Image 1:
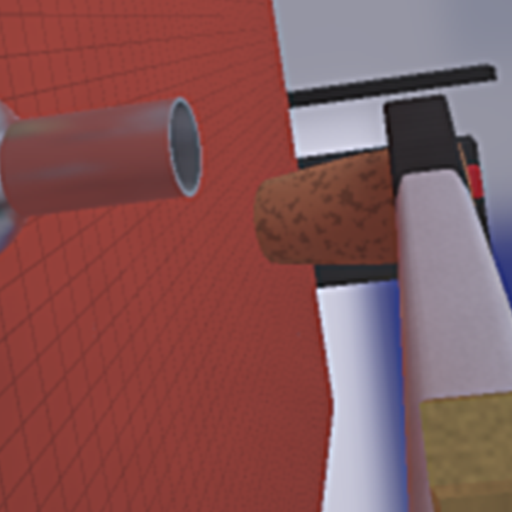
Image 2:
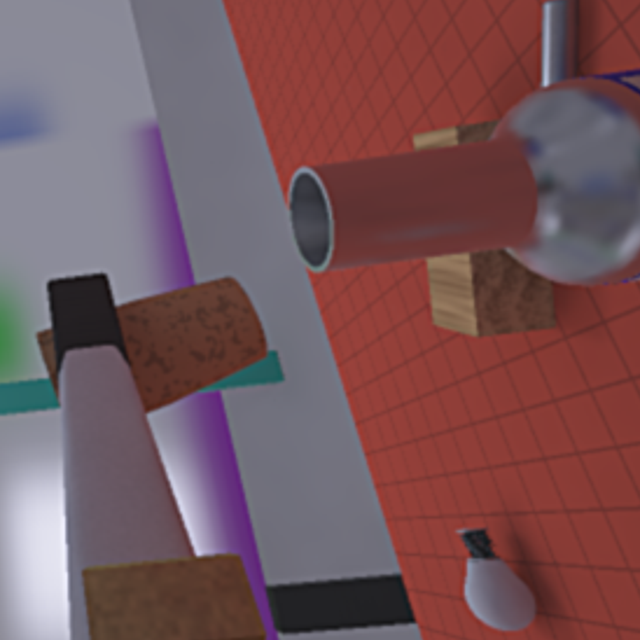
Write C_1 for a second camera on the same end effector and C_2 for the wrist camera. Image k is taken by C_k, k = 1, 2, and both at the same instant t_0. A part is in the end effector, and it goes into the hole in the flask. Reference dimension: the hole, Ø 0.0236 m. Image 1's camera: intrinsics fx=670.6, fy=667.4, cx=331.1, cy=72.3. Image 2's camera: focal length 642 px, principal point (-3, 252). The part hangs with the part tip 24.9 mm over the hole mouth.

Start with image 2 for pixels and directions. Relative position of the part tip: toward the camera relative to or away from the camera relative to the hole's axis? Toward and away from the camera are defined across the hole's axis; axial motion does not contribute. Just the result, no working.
toward
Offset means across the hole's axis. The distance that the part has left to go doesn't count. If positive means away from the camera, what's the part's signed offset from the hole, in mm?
-23 mm
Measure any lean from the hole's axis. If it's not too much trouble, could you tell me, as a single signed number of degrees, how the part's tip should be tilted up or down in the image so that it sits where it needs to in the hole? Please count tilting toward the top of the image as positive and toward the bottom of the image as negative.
-13°
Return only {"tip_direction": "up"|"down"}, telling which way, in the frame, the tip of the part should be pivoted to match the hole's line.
{"tip_direction": "down"}
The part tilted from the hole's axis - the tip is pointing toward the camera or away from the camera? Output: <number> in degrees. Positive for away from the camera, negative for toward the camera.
0
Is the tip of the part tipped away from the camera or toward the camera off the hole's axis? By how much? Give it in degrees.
0°
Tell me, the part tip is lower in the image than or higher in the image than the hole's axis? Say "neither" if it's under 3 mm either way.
lower
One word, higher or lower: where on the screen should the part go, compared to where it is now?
higher
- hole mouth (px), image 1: (186, 146)
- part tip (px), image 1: (272, 221)
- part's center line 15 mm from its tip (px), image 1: (335, 212)
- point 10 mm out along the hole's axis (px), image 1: (223, 141)
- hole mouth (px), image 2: (309, 219)
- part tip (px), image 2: (245, 316)
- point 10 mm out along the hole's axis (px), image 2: (267, 225)
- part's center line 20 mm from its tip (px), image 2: (155, 349)
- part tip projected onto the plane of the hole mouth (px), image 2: (368, 301)
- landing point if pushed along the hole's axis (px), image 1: (163, 234)
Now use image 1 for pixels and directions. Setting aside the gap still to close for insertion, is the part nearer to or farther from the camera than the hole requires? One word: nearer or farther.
nearer
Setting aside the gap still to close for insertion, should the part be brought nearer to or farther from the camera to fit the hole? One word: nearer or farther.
farther
